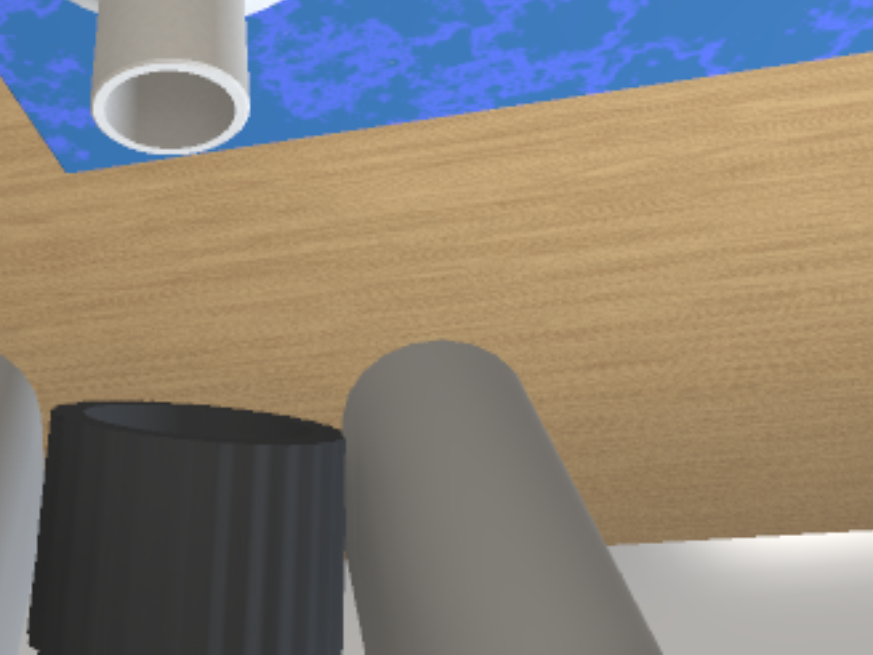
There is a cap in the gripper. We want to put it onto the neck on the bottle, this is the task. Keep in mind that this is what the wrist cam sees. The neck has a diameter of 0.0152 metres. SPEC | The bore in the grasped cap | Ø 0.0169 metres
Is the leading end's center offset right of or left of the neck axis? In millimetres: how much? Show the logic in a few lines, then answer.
Leading end at (198, 420), neck at (169, 111)
Gap along the axis ≈ 28.7 mm
Pushed straight on, it lands at (196, 105)
Its miss has a component of 26.9 px right
Scale that way ≈ 10.58 px/mm
Offset = 26.9 / 10.58 = 2.5 mm
=> 2.5 mm right
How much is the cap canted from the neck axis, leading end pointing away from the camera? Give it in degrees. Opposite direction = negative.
-25
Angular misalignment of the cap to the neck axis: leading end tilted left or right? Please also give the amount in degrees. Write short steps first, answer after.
Leading end at (198, 420)
10 mm back along its center line: (188, 573)
If it were straight, that would be at (199, 575)
The difference has a component of 10.1 px left
At about 14.61 px/mm, that's 10.1 / 14.61 = 0.7 mm
Its rear end leans asin(0.7 / 10) = 4° that way, so its leading end points right
=> 4° right
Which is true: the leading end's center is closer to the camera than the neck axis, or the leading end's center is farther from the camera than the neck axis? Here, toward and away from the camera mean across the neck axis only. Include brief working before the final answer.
Leading end at (198, 420), neck at (169, 111)
Gap along the axis ≈ 28.7 mm
Pushed straight on, it lands at (196, 105)
Its miss has a component of 6.6 px closer to the camera
Scale that way ≈ 6.33 px/mm
Offset = 6.6 / 6.33 = 1.0 mm
=> Closer
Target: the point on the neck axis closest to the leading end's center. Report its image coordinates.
(164, 424)
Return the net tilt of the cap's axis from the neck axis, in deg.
26
